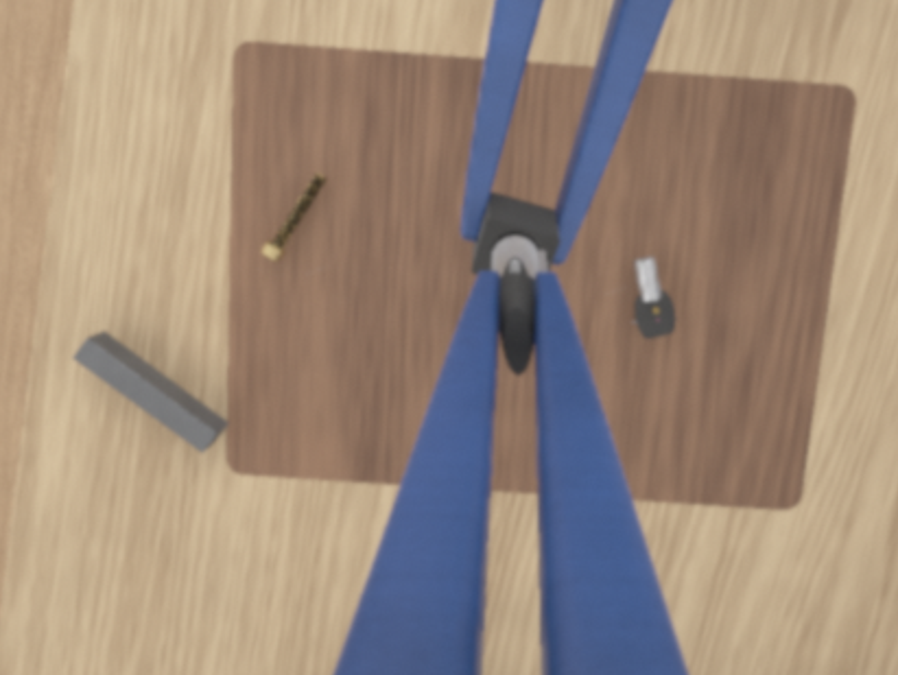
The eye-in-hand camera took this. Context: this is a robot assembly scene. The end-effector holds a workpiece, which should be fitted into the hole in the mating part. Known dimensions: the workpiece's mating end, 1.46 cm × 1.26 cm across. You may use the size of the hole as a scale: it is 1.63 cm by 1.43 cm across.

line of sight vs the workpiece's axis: 23 degrees
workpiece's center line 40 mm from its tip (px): (517, 326)

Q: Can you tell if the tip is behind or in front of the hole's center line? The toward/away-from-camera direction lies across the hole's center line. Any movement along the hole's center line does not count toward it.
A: in front

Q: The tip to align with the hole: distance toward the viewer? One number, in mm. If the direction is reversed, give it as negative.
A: -4.2
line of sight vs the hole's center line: 23 degrees
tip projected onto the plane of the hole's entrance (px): (514, 242)

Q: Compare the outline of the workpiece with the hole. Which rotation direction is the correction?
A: Clockwise

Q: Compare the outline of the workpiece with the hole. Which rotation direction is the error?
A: Counterclockwise
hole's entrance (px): (515, 256)
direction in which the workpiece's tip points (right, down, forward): [0.01, -0.44, 0.90]
